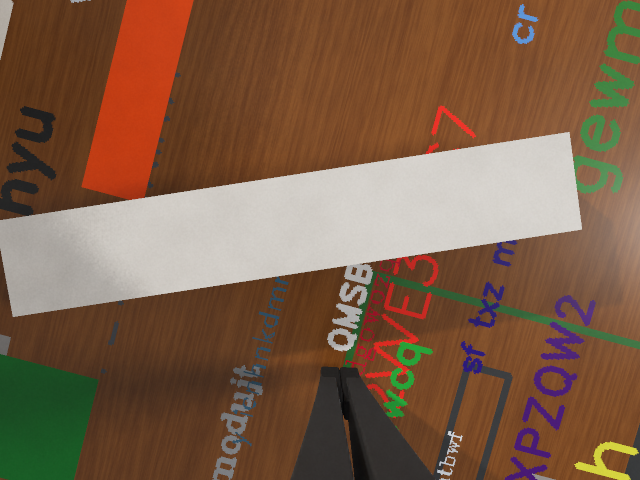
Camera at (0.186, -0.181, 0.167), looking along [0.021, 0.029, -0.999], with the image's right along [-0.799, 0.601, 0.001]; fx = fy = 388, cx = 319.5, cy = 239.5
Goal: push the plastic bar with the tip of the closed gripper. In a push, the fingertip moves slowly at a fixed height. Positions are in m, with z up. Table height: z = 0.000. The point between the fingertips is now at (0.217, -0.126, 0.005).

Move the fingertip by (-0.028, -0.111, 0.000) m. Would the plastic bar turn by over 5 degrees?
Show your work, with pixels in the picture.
The push goes from (339, 375) to (233, 122).
In the picture, it goes mostly up.
The center of mass is at (292, 225).
The push's line passes left of the center of mass.
Pushing up, left of the center of mass, turns it clockwise.
Answer: Yes.
